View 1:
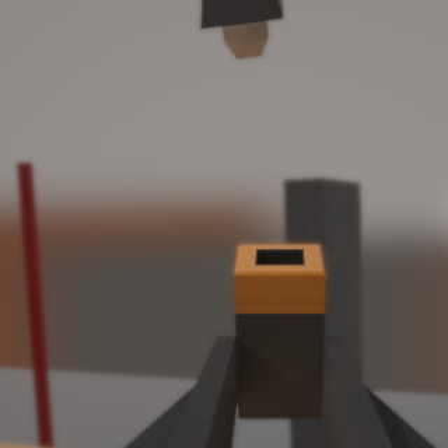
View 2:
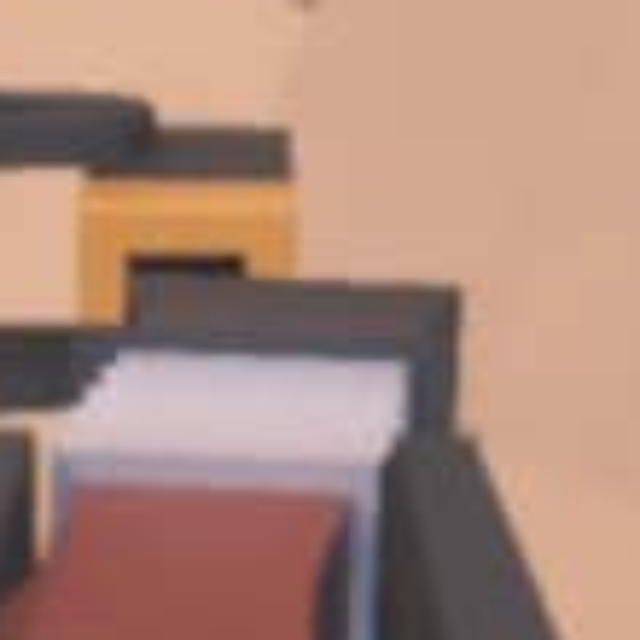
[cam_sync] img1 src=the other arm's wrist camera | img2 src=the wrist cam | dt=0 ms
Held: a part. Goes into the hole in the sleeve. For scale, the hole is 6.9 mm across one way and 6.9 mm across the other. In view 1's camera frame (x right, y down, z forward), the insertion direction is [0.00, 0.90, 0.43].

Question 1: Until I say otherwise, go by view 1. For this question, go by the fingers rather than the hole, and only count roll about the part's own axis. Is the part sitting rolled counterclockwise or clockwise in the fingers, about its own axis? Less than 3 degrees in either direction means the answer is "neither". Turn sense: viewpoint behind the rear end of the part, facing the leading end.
neither

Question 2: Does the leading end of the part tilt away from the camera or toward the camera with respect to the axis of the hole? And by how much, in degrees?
away, 5 degrees

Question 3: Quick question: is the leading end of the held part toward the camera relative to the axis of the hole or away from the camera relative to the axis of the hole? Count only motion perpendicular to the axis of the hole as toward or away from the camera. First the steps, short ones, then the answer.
View 1: leading end at (249, 55), hole at (280, 257)
View 2: leading end at (296, 370), hole at (185, 311)
Let g be the gap along the axis, d the offset away from view 1's camera, and s the offset to the right in view 1
s ≈ -4.1 mm
In view 1 it looks 27.8 mm out along the axis: 0.94 g + 0.33 d + 0.01 s = 27.8
In view 2 it looks 5.7 mm across the axis (right is positive): 1.0 d + 0.06 s = 5.7
Solving: g = 27.5 mm, d = 5.9 mm
=> away

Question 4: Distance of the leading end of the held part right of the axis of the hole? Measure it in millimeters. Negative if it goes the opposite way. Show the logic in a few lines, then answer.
Leading end at (249, 55), hole at (280, 257)
Gap along the axis ≈ 27.4 mm
Pushed straight in, it lands at (252, 244)
Its miss has a component of 27.0 px left
Scale that way ≈ 6.63 px/mm
Offset = 27.0 / 6.63 = 4.1 mm
=> -4.1

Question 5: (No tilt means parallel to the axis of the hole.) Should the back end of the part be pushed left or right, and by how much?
Right, 7°

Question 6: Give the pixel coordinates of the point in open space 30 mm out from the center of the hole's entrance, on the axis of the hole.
(280, 38)

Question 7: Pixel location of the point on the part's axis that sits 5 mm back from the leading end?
(244, 17)

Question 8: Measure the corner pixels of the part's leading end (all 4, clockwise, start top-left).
(238, 55), (262, 52), (261, 56), (237, 59)

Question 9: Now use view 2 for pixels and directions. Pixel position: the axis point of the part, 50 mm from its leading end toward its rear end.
(198, 593)

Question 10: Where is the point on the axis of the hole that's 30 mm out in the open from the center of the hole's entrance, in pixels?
(177, 463)

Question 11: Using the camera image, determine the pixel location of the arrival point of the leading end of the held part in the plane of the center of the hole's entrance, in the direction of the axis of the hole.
(286, 243)

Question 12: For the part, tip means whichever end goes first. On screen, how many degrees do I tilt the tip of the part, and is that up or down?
7°, up

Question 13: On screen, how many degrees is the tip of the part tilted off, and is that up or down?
7°, down
